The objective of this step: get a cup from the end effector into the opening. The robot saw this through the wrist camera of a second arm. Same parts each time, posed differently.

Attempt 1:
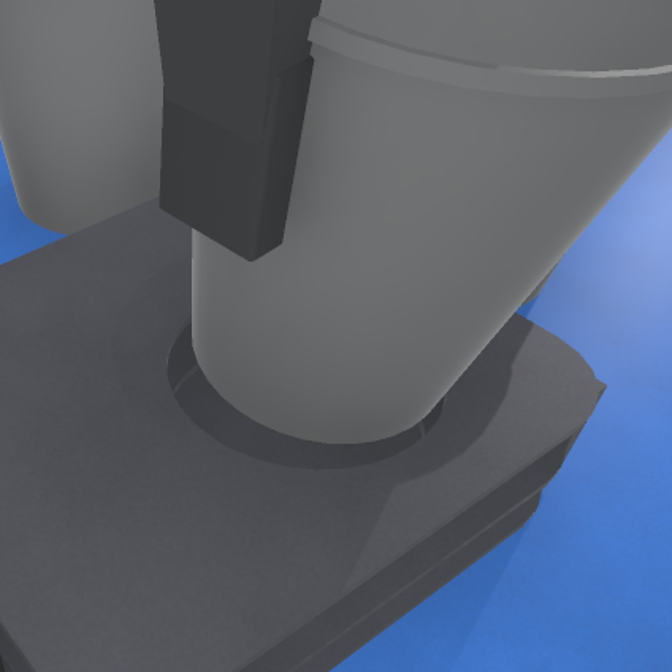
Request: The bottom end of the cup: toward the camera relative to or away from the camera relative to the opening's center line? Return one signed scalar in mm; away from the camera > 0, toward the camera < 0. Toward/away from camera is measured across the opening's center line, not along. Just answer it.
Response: +2.5
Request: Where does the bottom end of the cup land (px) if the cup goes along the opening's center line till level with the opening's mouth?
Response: (314, 358)

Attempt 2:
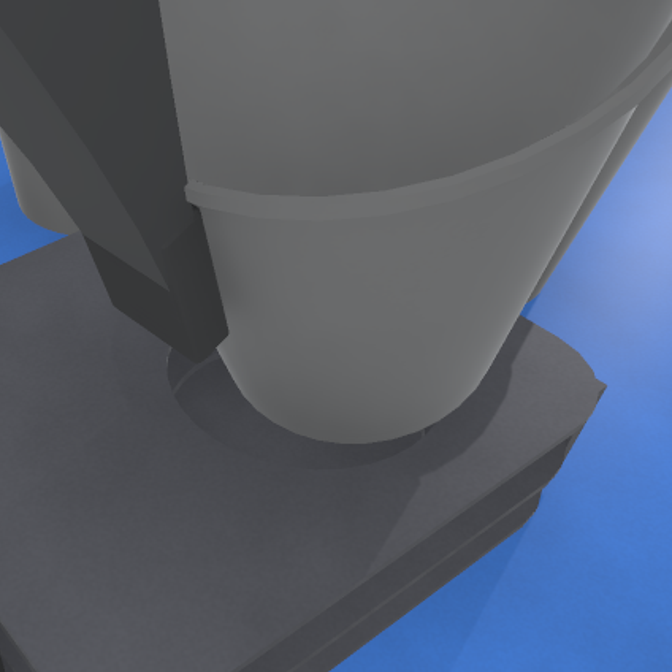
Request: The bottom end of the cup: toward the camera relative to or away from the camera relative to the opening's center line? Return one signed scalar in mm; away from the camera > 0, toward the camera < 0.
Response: +3.1
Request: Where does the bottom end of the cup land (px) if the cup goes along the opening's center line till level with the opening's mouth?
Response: (346, 361)
